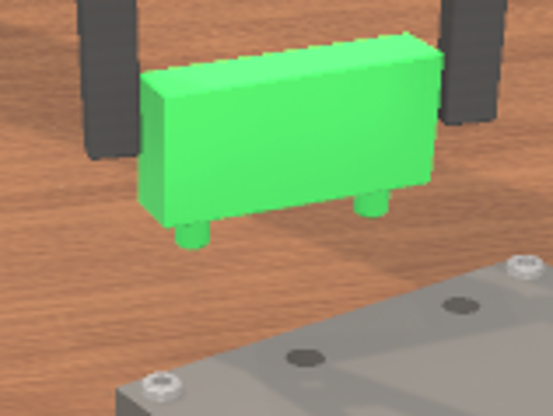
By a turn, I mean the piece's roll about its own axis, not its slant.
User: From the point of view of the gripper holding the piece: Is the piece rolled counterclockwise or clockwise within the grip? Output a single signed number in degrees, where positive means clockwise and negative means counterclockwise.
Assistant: -12.6
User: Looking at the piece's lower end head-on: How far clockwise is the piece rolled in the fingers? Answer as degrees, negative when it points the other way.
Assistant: 12.6
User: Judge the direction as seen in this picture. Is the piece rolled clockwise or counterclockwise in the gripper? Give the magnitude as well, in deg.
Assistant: 12.6 degrees counterclockwise
